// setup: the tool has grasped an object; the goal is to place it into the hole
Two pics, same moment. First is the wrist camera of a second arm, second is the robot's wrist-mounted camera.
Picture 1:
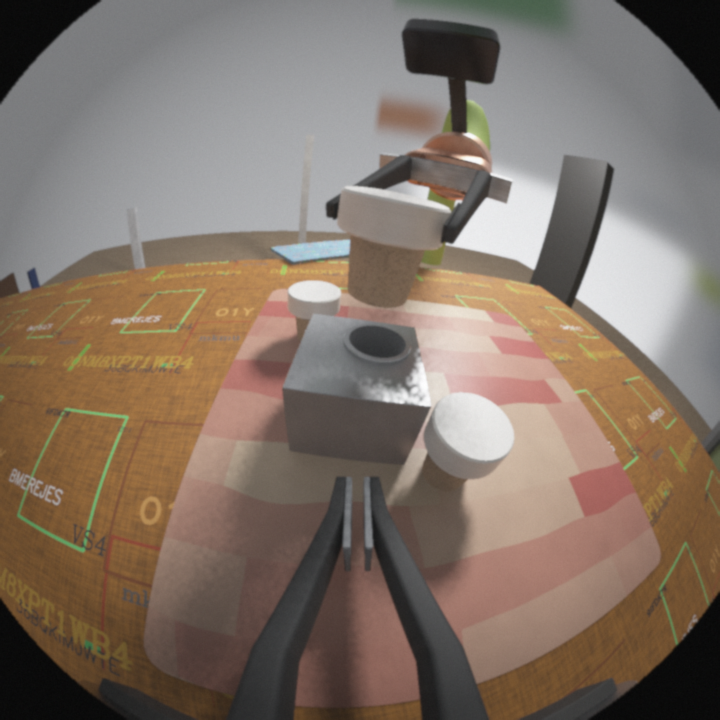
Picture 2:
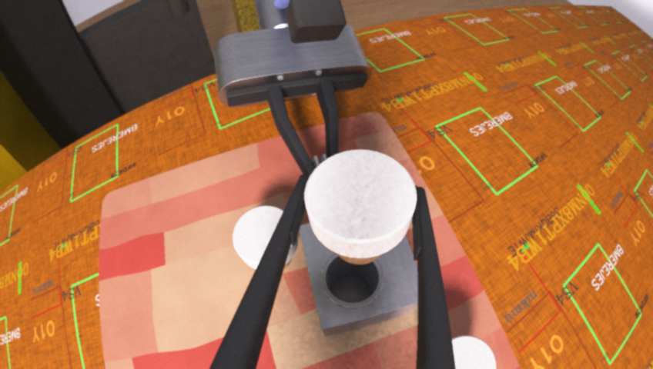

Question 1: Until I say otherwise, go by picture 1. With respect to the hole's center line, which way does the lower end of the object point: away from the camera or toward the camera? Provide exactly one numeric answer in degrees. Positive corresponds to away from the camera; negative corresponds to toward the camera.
2
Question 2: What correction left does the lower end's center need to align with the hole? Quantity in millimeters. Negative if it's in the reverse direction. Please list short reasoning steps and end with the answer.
Lower end at [377, 292], hole at [377, 340]
Gap along the axis ≈ 31.8 mm
Pushed straight in, it lands at [367, 349]
Its miss has a component of 8.1 px left
Scale that way ≈ 1.89 px/mm
Offset = 8.1 / 1.89 = 4.3 mm
Final answer: -4.3
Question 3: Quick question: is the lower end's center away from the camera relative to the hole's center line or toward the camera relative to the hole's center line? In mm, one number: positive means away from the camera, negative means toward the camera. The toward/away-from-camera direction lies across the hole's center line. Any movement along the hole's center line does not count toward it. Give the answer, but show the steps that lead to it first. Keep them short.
Picture 1: lower end at [377, 292], hole at [377, 340]
Picture 2: lower end at [359, 239], hole at [352, 277]
Let g be the gap along the axis, d the offset away from picture 1's camera, and s the offset to the right in picture 1
s ≈ -4.3 mm
In picture 1 it looks 21.3 mm out along the axis: 0.84 g + 0.54 d + 0.01 s = 21.3
In picture 2 it looks 19.5 mm out along the axis: 0.28 g - 0.91 d - 0.31 s = 19.5
Solving: g = 31.9 mm, d = -10.1 mm
Final answer: -10.1
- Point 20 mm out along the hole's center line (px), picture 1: [383, 307]
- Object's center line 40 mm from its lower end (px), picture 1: [395, 206]
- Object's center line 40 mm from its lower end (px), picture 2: [360, 196]
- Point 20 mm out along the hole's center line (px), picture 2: [353, 266]
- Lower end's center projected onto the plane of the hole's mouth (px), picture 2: [356, 259]
